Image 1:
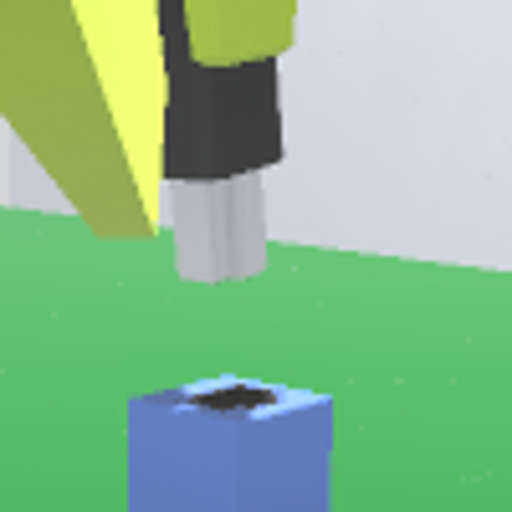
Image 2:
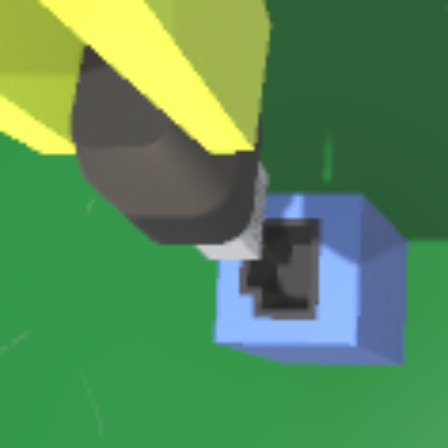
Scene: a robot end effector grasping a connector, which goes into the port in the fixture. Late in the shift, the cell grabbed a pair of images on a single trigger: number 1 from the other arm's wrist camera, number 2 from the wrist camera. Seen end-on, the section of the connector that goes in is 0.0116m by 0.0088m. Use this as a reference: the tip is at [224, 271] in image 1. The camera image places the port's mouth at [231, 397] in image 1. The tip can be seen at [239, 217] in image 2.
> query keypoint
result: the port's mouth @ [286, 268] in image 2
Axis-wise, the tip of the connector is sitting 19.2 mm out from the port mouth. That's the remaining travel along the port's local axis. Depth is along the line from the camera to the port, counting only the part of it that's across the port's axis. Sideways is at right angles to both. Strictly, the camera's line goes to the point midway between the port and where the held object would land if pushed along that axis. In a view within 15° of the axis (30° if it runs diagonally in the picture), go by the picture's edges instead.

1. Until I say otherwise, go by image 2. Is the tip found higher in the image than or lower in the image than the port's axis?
Higher
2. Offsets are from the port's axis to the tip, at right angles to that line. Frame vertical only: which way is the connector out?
Toward the top
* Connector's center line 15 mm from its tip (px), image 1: [215, 167]
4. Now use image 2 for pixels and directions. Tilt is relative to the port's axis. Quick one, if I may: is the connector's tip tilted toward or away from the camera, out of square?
Toward
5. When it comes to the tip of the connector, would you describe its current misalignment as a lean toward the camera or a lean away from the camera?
Toward
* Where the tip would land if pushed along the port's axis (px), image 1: [222, 402]
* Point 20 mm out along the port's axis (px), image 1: [234, 262]
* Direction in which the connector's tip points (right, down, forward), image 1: [0.04, 0.95, 0.32]
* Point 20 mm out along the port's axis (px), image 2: [245, 244]
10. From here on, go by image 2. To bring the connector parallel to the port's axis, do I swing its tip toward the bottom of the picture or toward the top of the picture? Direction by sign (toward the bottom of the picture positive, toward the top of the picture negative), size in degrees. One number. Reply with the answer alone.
-7
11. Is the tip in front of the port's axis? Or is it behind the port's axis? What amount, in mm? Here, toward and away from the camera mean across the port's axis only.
3 mm behind
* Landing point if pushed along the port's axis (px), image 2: [279, 243]
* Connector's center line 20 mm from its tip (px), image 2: [188, 157]
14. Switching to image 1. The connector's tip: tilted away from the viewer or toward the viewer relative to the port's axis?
Away
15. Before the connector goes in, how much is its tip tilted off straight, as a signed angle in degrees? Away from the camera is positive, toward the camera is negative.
+7°
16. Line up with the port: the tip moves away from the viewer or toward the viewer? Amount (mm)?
4 mm away
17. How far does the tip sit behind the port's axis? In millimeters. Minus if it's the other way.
-4
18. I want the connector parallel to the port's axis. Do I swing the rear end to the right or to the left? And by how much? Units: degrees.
5° right
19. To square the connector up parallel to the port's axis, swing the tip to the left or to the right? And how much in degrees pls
5° left
